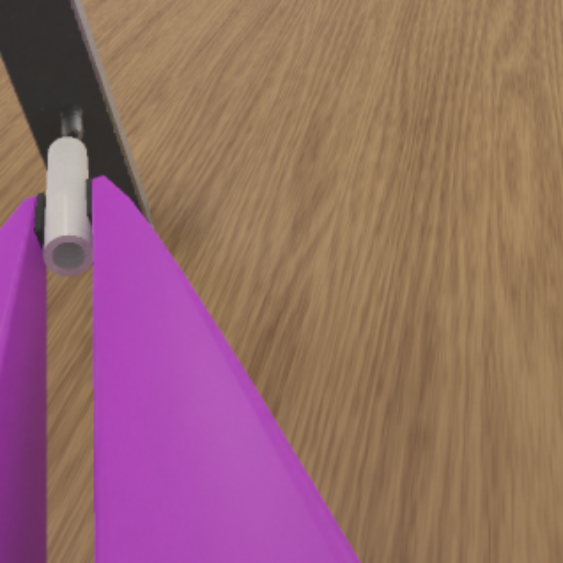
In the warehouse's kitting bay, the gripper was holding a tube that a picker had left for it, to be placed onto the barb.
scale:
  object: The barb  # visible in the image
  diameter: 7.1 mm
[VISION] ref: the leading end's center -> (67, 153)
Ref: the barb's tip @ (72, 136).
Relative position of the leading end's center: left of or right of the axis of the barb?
Left

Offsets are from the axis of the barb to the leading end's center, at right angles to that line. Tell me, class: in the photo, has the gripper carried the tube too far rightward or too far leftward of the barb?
It has carried it too far leftward.

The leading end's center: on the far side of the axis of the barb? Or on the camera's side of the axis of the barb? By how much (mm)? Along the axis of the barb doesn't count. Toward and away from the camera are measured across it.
0.1 mm to the far side

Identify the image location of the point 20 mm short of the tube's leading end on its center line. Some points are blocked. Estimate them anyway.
(67, 189)

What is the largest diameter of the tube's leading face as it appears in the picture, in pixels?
39

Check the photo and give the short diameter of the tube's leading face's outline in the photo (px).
34

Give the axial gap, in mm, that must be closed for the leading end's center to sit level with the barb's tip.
11.5 mm

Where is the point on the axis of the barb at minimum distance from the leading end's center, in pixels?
(72, 153)

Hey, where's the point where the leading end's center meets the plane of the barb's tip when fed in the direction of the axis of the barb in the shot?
(67, 136)

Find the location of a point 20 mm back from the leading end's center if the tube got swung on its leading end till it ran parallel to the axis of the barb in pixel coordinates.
(67, 188)
